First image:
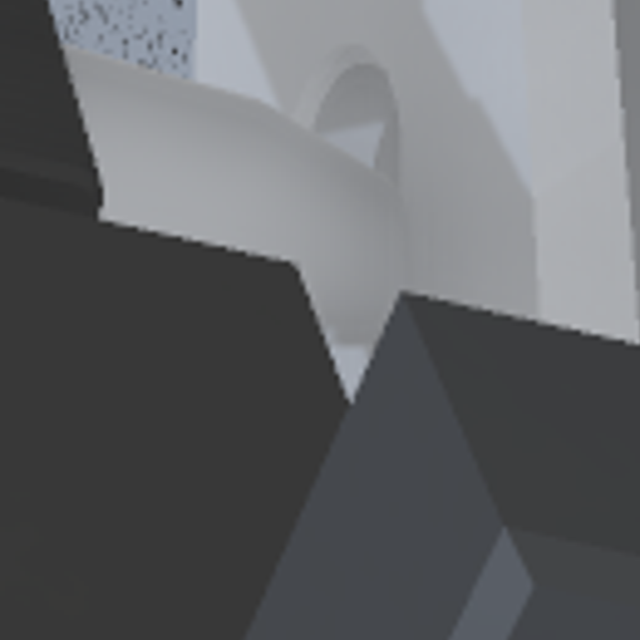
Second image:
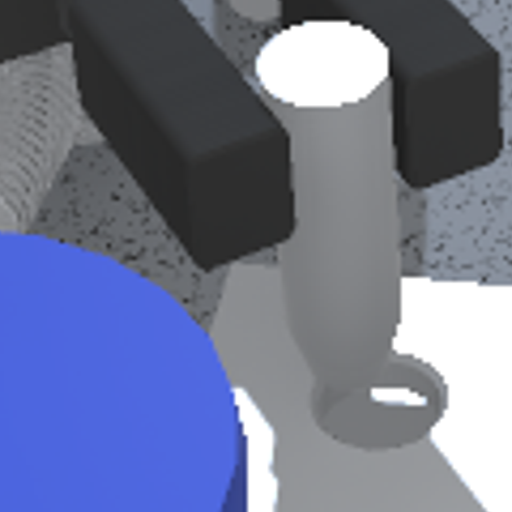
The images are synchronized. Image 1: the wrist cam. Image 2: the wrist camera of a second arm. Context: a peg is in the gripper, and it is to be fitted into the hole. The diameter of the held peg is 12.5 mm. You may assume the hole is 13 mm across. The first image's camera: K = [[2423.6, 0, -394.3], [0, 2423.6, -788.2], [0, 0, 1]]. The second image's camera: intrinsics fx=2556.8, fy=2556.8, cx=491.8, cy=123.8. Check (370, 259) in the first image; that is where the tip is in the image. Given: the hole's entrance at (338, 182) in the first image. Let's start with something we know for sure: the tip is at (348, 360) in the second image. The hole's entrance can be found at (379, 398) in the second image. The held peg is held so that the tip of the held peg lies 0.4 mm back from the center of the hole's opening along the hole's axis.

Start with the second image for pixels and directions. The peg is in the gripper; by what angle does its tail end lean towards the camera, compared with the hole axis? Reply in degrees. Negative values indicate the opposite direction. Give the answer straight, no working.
3

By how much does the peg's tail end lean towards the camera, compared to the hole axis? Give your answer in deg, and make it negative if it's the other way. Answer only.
3

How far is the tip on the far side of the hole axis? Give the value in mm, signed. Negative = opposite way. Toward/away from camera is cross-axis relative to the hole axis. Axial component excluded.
5.7

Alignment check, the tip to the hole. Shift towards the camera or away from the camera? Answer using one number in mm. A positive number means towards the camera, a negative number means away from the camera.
5.7
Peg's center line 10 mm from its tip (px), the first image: (190, 208)
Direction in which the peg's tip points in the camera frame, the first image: [0.96, 0.29, 0.06]
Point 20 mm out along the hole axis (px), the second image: (372, 256)
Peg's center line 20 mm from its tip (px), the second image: (336, 225)
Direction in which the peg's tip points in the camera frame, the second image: [0.02, 0.75, 0.67]
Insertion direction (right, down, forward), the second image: [0.01, 0.78, 0.63]
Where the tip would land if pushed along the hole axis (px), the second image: (348, 362)
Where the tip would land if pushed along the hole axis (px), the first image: (376, 260)

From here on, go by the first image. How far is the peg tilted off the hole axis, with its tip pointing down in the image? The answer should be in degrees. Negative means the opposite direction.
3

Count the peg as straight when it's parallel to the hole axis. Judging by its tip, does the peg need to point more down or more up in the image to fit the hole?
up
